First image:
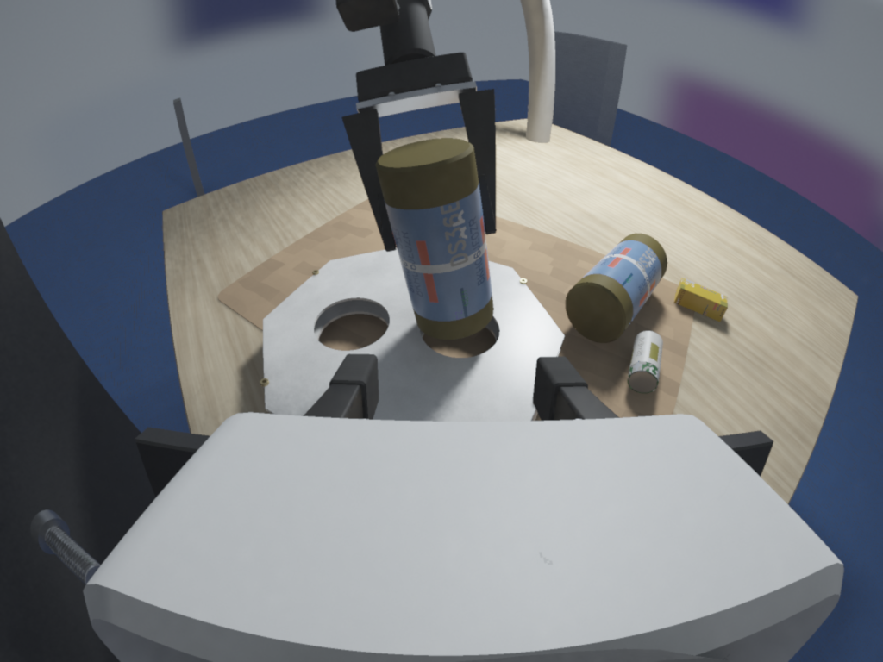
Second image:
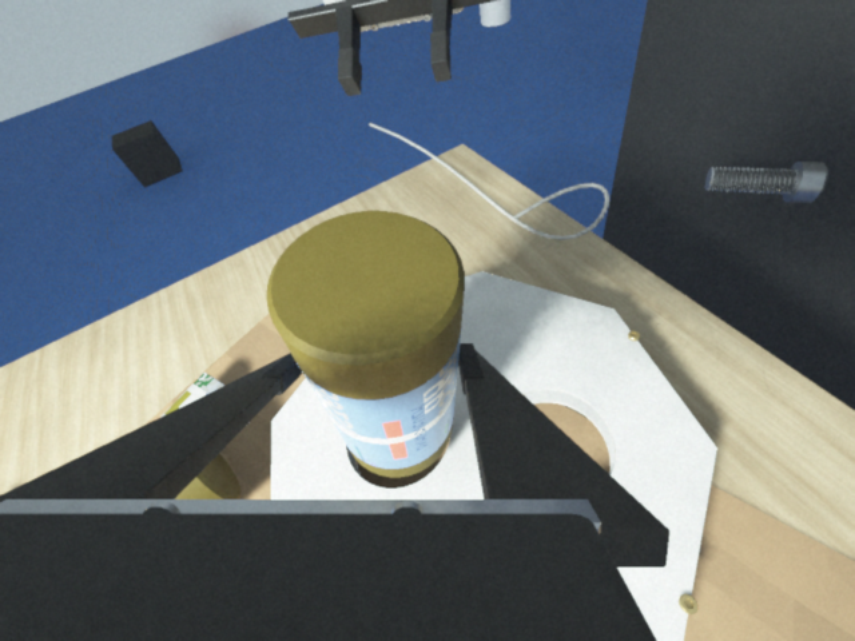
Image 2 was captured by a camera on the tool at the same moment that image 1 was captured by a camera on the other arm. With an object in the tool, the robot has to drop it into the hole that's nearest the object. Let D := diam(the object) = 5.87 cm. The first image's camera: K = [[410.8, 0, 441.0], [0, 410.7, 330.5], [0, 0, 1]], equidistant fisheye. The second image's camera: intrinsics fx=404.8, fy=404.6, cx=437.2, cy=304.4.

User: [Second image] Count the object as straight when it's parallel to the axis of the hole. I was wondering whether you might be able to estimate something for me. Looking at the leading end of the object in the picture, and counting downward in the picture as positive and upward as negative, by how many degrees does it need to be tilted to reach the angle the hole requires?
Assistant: +4°
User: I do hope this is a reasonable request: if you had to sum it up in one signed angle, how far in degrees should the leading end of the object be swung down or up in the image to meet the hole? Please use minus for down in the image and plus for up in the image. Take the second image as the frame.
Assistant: -4°
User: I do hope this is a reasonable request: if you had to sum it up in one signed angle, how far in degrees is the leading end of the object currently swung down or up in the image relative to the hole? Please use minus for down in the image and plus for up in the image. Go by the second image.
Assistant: +4°
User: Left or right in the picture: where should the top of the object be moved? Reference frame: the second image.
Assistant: Left
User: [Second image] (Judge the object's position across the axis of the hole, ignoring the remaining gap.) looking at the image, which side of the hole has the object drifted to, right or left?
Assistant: right
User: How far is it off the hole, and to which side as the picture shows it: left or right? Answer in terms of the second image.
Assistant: 4.3 mm to the right
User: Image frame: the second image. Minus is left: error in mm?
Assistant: 4.3 mm
